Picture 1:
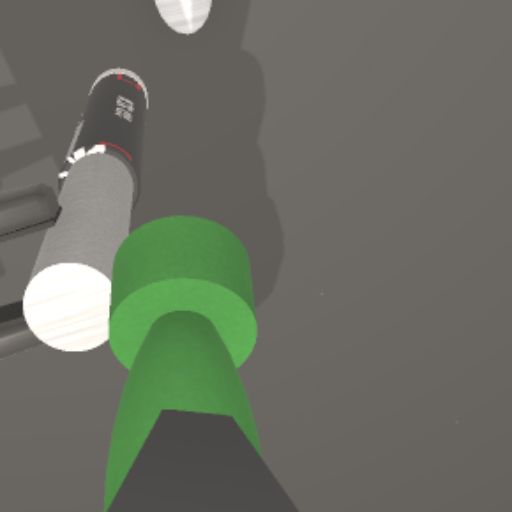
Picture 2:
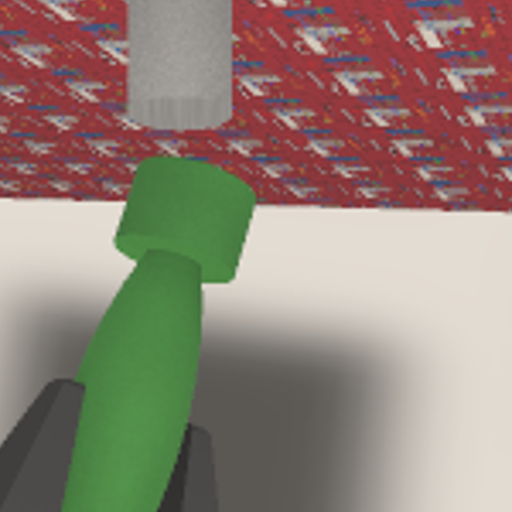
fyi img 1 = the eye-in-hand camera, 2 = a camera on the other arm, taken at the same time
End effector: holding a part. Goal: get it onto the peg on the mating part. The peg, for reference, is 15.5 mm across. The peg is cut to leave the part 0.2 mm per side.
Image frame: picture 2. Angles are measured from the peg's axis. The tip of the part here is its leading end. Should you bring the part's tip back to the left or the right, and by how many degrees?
The left, 16°
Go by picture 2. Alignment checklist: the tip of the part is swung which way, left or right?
right
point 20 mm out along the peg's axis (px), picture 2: [179, 247]
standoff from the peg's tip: 5.4 mm
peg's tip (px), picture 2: [179, 114]
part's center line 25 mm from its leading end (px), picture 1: [183, 396]
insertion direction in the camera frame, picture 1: [-0.01, -0.48, 0.88]
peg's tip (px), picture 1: [72, 308]
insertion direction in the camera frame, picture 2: [0.00, -0.97, 0.24]
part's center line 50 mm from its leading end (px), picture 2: [104, 484]
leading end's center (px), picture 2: [197, 183]
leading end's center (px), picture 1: [181, 270]
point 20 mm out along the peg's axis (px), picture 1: [58, 369]
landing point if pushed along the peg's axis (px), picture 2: [197, 151]
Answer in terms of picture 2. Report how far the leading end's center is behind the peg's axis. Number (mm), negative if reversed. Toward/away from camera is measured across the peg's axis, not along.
19.0
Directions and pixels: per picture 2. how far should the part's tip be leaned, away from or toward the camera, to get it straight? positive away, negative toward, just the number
-6°
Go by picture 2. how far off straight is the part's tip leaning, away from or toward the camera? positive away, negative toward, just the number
+6°
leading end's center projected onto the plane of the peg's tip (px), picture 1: [180, 257]
